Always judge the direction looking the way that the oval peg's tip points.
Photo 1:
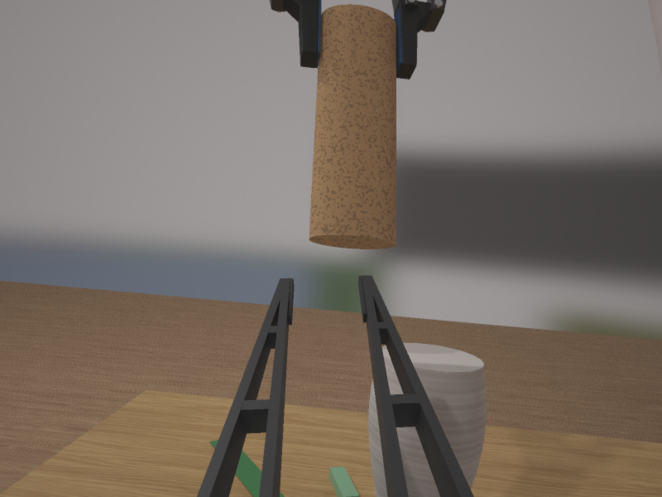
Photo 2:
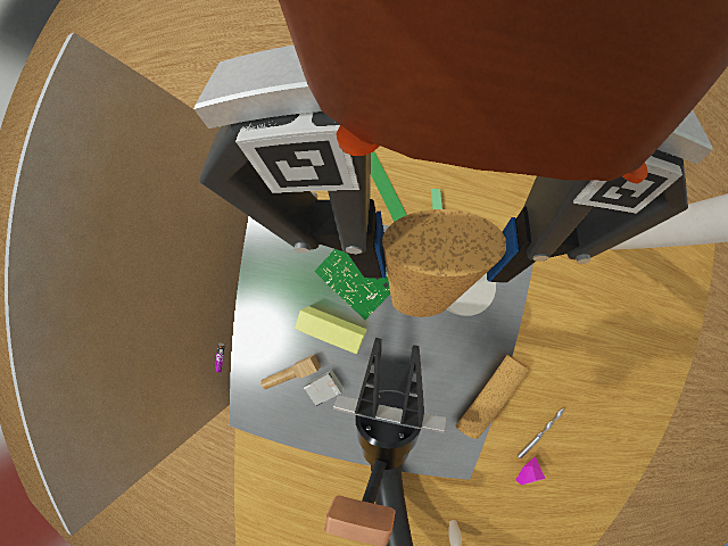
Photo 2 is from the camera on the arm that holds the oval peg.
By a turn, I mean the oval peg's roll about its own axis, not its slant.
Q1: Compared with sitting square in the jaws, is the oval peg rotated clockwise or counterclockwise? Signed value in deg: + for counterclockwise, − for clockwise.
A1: 2
